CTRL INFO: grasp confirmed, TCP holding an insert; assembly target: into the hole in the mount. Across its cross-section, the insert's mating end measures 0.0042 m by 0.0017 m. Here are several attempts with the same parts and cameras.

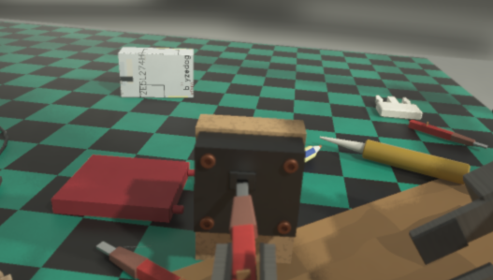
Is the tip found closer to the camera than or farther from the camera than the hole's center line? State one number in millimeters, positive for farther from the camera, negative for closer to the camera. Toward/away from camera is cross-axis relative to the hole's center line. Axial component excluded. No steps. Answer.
-0.1

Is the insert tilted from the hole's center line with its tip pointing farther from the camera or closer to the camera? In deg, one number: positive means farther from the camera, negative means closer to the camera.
-0.3

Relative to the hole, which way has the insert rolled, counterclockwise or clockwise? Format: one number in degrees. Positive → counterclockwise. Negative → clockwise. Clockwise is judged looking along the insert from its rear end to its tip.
8.6

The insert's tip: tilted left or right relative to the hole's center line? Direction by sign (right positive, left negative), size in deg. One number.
-3.6
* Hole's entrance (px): (242, 181)

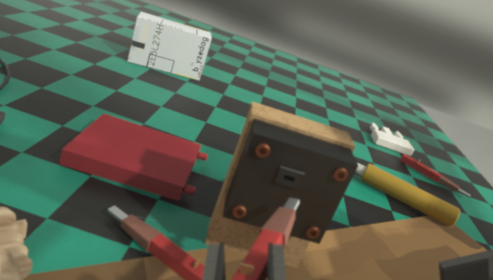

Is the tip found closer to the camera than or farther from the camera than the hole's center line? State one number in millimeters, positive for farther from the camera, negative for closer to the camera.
6.8

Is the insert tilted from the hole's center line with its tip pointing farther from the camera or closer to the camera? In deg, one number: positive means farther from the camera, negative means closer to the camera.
9.2

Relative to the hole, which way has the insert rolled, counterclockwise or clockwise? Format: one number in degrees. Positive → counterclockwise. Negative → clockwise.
18.8

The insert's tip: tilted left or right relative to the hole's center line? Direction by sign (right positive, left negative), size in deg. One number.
18.4
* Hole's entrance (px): (289, 178)

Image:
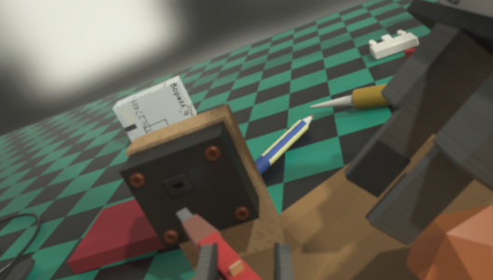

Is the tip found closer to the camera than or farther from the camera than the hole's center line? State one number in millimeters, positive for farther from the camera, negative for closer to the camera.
5.1

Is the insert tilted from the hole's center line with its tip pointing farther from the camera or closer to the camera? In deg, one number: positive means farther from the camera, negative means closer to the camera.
21.3

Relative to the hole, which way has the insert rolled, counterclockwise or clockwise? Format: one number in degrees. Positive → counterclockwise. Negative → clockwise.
-4.8

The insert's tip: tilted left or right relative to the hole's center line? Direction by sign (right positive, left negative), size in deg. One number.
-24.3
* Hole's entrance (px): (178, 185)

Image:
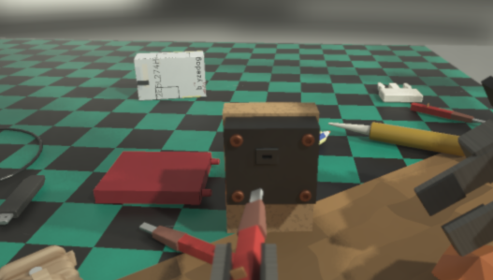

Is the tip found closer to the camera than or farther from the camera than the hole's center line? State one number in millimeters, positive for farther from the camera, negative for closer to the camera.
0.3

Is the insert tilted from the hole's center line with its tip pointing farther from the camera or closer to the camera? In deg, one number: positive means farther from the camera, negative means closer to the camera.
3.2

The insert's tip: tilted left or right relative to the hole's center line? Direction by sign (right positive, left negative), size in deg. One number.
3.8
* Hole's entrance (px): (267, 156)

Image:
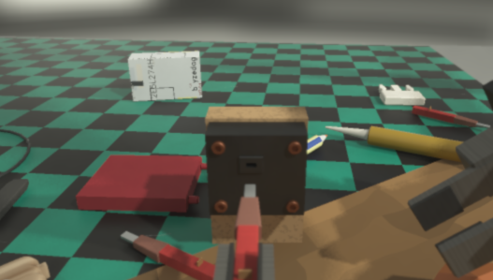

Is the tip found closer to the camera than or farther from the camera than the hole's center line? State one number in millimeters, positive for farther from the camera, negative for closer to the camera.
0.0

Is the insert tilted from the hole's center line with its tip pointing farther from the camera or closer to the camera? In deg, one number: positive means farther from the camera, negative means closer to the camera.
0.0

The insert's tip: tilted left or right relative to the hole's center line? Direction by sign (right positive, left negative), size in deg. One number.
0.0
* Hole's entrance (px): (251, 165)

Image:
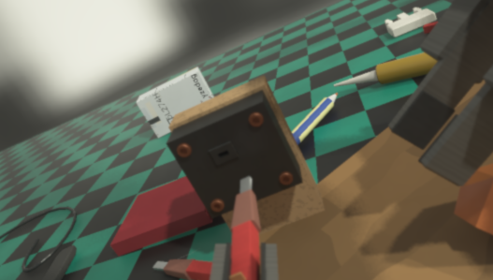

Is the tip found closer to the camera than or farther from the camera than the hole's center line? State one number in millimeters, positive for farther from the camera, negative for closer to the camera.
4.1

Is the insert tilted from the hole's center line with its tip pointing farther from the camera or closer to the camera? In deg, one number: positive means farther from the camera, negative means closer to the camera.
-3.7

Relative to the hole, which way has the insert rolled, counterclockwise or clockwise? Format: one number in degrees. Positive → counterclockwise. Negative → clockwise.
2.2

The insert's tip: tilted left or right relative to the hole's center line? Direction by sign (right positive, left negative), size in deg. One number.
-2.2
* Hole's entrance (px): (223, 154)
